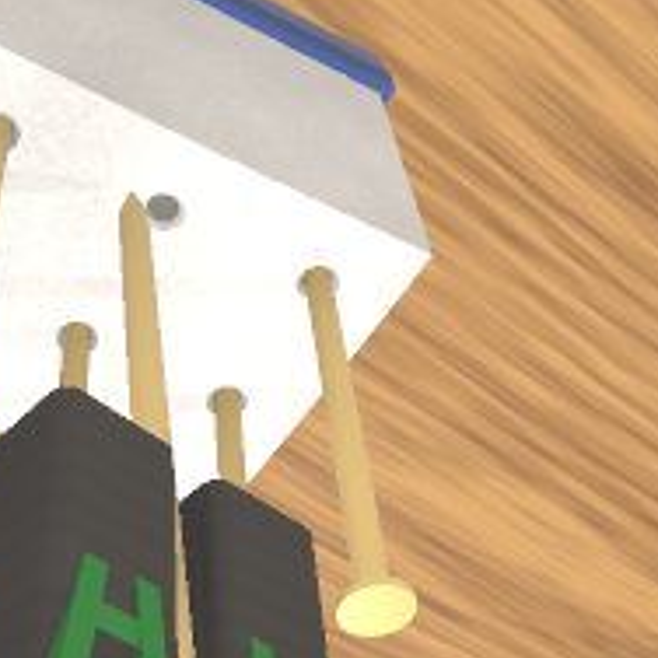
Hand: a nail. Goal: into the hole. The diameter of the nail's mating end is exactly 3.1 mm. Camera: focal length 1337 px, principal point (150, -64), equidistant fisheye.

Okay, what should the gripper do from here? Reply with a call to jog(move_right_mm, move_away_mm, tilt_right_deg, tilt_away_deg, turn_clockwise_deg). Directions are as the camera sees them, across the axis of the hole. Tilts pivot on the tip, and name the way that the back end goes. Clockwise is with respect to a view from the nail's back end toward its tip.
jog(3.4, 3.4, -3, 3, 0)
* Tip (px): (131, 193)
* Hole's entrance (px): (163, 211)
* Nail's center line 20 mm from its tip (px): (139, 296)
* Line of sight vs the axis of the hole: 33 degrees
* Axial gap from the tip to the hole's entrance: 2 mm
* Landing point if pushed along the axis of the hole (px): (131, 184)
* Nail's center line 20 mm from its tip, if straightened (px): (128, 305)
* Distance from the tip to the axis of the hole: 5 mm
